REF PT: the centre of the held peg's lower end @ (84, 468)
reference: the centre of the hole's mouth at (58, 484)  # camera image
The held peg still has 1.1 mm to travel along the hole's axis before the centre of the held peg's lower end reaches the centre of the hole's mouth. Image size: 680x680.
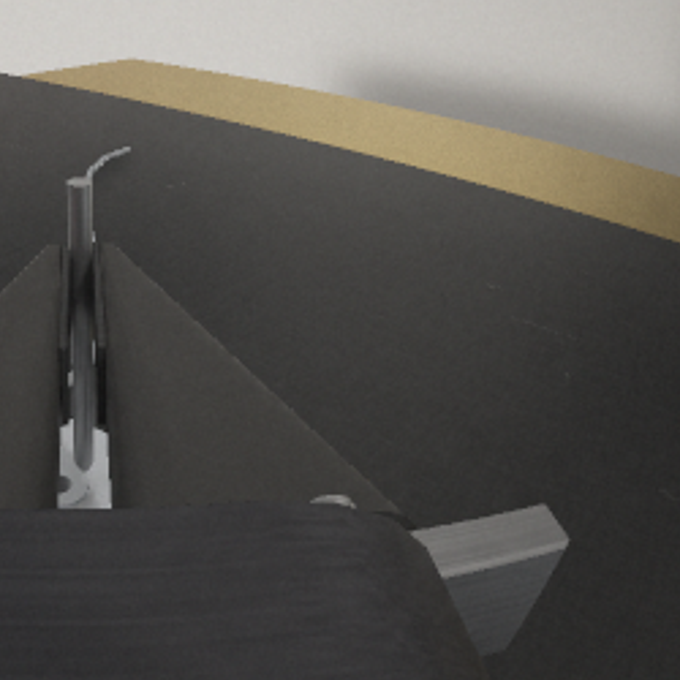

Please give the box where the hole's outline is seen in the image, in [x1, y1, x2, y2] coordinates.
[44, 475, 72, 493]
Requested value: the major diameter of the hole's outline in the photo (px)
28
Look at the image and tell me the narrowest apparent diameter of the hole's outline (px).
18
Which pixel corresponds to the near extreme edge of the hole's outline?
(58, 493)
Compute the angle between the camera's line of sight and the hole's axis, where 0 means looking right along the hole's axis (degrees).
46.7
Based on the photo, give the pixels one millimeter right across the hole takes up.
5.1
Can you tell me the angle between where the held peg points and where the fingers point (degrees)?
90.0
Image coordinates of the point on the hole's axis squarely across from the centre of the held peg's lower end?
(58, 480)
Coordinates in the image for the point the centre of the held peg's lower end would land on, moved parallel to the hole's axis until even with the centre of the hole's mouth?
(84, 472)
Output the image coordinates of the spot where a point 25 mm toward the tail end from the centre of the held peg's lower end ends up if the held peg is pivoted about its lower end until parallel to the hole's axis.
(82, 365)
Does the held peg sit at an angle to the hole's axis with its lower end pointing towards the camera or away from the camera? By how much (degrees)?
0.0°
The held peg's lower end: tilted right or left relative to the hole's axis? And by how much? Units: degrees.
0.0°
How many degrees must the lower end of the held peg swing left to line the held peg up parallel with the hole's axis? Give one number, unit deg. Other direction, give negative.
0.0
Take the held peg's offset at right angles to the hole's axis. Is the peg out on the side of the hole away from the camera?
Yes
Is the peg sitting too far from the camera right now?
Yes
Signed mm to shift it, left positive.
5 mm
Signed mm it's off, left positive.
-5 mm
